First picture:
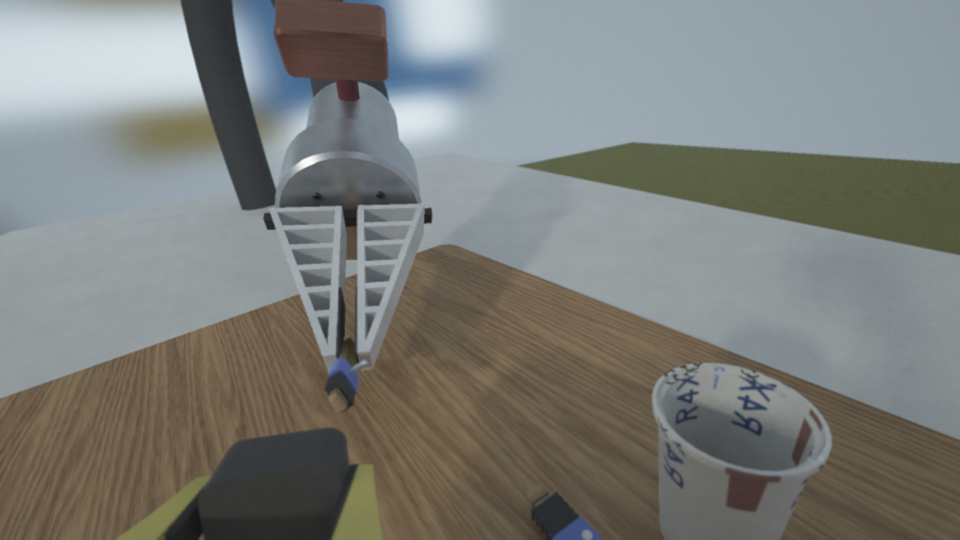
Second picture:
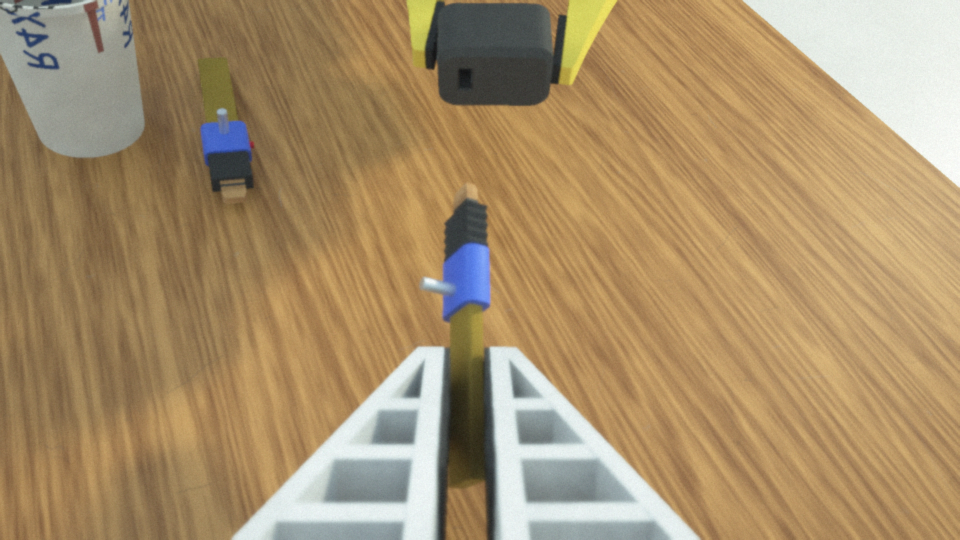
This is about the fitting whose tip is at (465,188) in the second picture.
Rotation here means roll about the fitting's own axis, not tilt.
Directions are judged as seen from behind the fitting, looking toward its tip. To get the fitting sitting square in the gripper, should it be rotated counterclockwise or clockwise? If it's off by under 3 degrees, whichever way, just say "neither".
counterclockwise
